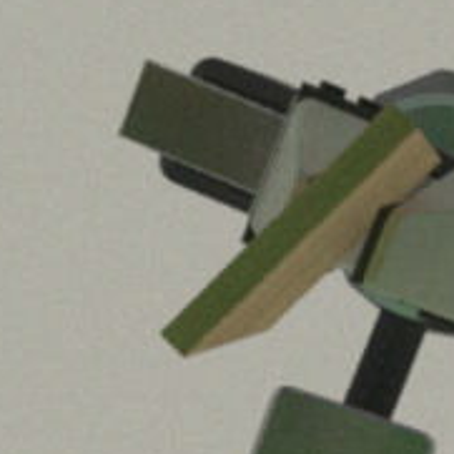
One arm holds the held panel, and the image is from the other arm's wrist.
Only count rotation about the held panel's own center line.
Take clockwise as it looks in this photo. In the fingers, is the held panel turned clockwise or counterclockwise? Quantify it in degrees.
23.1° clockwise
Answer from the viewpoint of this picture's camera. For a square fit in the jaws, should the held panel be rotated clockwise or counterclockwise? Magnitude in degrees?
23.1° counterclockwise
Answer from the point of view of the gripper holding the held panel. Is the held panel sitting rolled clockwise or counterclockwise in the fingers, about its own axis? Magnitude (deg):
23.1° counterclockwise
